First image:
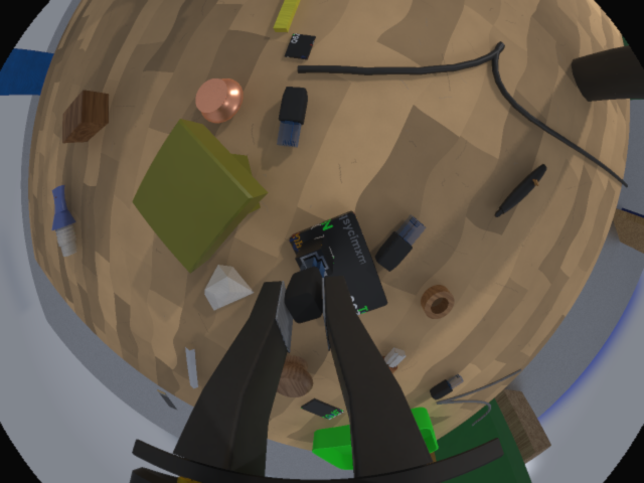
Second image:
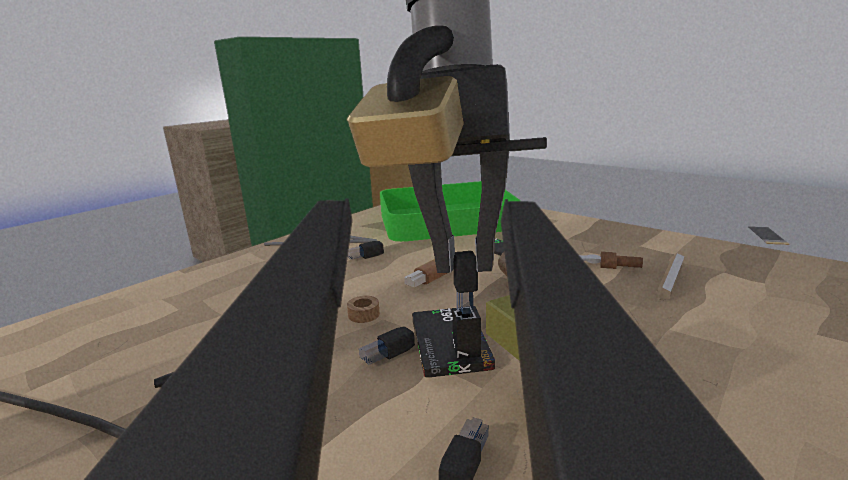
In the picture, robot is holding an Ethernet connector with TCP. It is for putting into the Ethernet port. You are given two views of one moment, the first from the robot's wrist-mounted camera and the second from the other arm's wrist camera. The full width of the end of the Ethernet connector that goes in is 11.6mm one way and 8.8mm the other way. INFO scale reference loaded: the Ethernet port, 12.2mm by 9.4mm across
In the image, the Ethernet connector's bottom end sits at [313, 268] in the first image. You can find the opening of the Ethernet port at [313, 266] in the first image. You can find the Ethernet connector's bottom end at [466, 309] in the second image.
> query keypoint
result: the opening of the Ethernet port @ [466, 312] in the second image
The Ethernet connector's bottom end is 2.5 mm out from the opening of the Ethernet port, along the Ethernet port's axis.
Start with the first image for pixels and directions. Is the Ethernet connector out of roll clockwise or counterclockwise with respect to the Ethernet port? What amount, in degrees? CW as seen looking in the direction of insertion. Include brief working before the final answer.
Across its leading end, its midline runs from [305, 271] to [321, 265]
Matched to the Ethernet port, that would run from [305, 271] to [321, 265]
So it's rolled about 0°
Final answer: 0°
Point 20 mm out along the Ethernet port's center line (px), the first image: [309, 284]
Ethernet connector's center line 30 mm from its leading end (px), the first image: [305, 299]
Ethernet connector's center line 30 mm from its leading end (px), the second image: [465, 265]
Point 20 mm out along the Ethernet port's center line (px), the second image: [465, 283]
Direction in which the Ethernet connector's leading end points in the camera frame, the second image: [0.04, 0.94, 0.35]
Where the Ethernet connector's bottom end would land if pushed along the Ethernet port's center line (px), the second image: [466, 312]
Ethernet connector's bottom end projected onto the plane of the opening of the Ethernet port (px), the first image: [313, 266]
